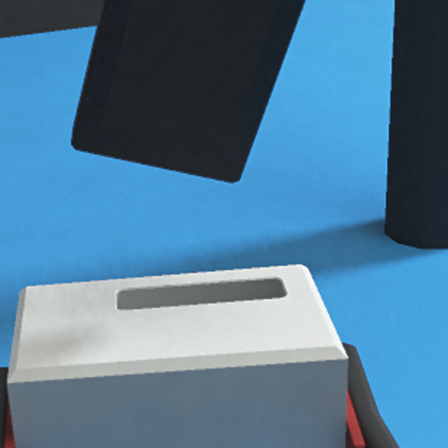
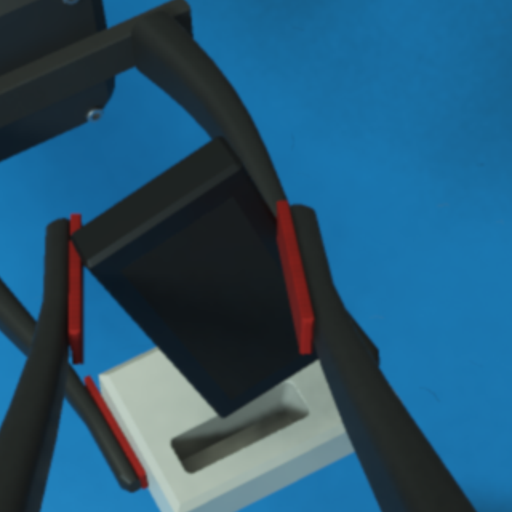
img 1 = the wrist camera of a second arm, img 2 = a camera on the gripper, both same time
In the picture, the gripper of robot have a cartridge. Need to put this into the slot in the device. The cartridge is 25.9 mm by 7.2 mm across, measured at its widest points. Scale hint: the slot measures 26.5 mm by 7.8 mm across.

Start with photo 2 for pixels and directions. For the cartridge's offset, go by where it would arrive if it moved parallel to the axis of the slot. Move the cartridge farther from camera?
No

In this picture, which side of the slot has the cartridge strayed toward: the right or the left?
It has strayed toward the right.

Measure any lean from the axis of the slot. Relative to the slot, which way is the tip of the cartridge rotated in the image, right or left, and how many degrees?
Right, 21 degrees

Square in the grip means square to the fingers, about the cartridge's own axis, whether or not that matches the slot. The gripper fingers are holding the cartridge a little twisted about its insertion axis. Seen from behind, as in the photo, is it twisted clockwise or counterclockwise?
Counterclockwise

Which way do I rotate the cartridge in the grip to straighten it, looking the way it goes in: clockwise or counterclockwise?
clockwise

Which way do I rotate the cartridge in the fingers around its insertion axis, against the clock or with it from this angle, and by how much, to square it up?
With the clock, 23°

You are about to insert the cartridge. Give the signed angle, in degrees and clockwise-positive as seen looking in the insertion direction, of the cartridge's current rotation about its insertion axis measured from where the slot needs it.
+2°

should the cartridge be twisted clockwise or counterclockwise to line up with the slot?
counterclockwise

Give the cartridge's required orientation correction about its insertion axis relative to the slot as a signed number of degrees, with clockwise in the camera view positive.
-2°
